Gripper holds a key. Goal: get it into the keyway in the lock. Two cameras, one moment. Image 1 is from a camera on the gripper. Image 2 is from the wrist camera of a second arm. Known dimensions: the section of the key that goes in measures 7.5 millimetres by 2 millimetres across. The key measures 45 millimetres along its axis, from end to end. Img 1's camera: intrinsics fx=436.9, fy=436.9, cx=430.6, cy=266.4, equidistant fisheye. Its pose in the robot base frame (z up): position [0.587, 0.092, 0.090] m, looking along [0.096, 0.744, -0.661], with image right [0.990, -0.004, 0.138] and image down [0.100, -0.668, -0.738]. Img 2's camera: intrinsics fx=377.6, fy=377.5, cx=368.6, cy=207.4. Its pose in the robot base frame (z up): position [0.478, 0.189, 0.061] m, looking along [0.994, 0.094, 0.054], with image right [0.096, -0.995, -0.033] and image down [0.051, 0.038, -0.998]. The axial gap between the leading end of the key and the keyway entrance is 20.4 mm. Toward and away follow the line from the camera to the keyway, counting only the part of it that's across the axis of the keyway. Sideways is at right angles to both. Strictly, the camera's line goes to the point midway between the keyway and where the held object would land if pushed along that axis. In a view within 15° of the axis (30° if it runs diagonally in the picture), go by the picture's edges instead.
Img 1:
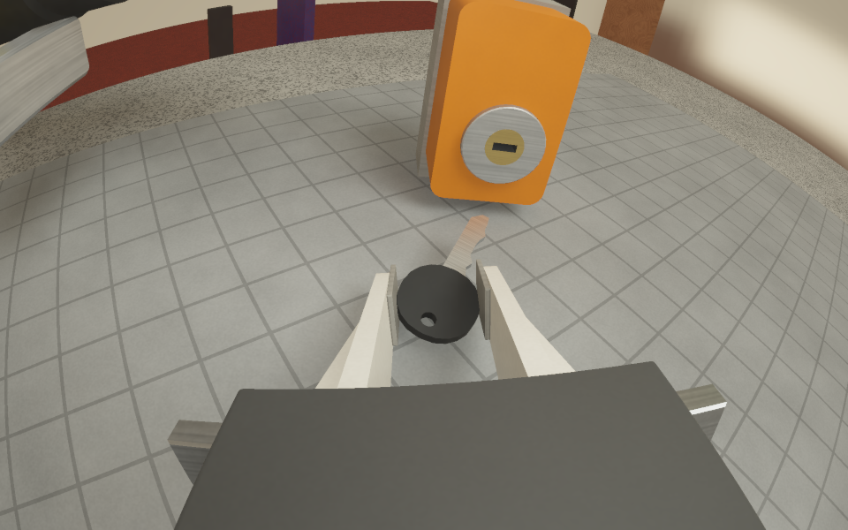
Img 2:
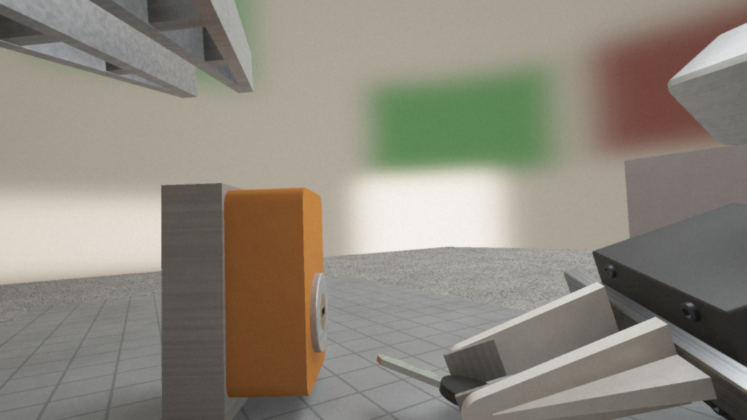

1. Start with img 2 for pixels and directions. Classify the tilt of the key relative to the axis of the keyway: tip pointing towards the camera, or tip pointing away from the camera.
away

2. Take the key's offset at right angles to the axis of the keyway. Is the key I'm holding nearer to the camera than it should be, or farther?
It's nearer than it should be.

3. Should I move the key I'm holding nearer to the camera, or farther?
I should move it farther.

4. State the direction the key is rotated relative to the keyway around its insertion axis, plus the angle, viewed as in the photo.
clockwise, 5°

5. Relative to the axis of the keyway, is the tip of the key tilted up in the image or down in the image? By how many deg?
up, 18°

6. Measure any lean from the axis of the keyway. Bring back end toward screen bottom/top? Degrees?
Toward screen top, 18°

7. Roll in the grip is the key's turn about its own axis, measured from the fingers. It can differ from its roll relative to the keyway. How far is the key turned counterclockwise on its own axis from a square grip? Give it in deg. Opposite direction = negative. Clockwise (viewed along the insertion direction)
-14

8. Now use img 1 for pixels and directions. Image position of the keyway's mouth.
(504, 147)

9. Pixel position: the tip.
(484, 218)

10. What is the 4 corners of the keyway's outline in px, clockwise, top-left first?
(493, 142), (517, 145), (515, 152), (491, 149)

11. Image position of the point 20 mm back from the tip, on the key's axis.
(459, 263)

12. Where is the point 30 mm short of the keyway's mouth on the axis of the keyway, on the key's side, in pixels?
(527, 197)

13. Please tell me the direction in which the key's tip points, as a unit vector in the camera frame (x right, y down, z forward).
[0.42, -0.70, 0.58]

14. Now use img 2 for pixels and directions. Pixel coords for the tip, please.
(378, 357)

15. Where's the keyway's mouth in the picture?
(323, 311)

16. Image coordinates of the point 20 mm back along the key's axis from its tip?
(431, 377)

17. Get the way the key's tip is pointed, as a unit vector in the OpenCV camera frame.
[-0.86, -0.14, 0.50]

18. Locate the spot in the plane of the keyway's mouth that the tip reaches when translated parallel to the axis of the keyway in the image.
(321, 358)

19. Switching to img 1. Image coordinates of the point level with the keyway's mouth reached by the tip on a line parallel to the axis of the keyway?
(474, 183)

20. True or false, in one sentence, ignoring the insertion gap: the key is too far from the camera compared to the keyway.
True, it is too far from the camera.

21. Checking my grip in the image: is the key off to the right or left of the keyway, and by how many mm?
Left, 13.9 mm

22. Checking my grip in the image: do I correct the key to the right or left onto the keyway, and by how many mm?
Right, 13.9 mm
